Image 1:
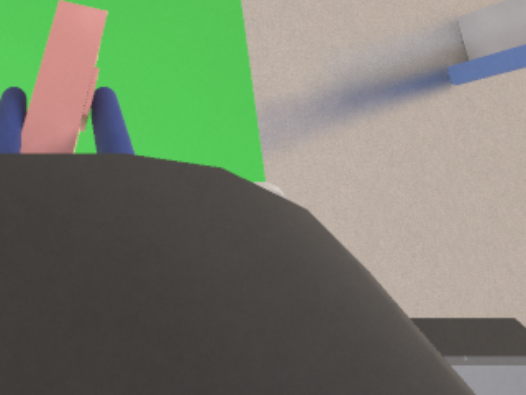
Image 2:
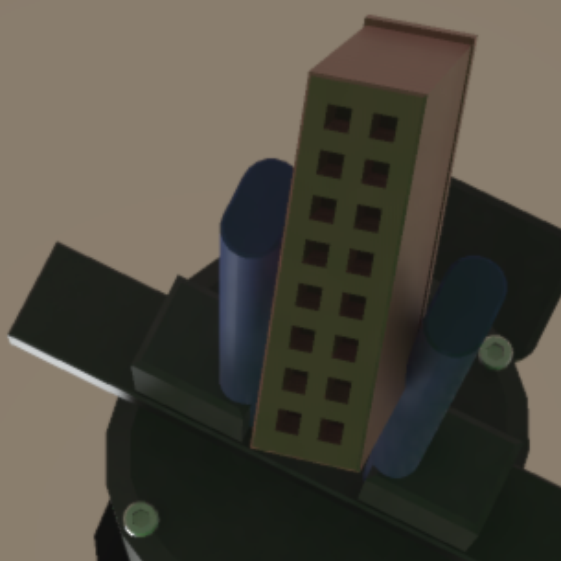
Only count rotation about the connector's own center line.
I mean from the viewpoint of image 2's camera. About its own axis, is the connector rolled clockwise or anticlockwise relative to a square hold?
anticlockwise
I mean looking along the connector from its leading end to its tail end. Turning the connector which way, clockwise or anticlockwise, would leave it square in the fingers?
clockwise
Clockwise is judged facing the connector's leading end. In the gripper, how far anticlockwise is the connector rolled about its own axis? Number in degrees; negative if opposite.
14
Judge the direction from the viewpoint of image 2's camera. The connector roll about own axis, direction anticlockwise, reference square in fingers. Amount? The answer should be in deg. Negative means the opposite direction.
14
